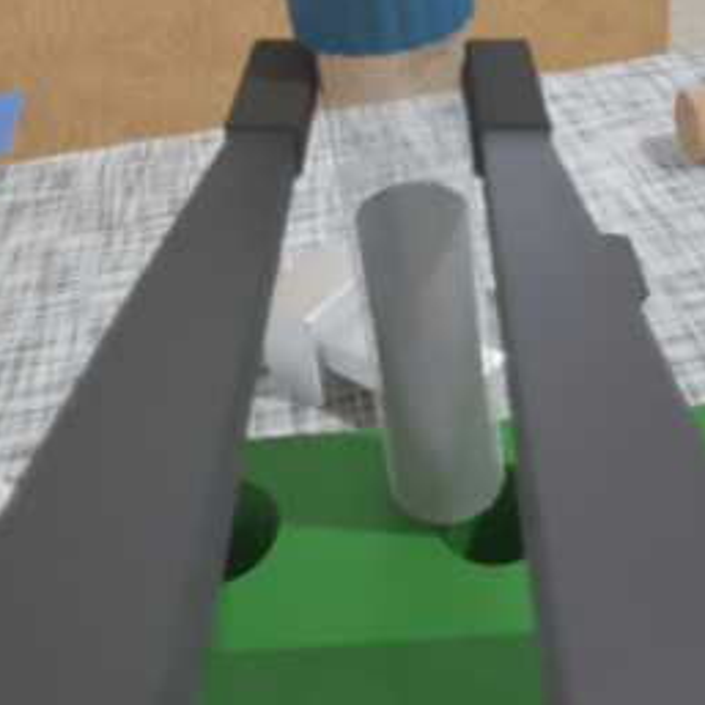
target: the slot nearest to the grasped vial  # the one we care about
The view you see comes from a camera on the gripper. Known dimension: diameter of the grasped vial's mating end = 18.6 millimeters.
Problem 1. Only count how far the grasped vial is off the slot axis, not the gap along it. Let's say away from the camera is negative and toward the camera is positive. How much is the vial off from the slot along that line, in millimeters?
-5.0 mm

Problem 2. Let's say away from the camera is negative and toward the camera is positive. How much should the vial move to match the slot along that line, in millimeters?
+5.0 mm

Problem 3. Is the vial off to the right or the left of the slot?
It's off to the left.

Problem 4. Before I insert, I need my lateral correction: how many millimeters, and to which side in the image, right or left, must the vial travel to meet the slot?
7.0 mm, right
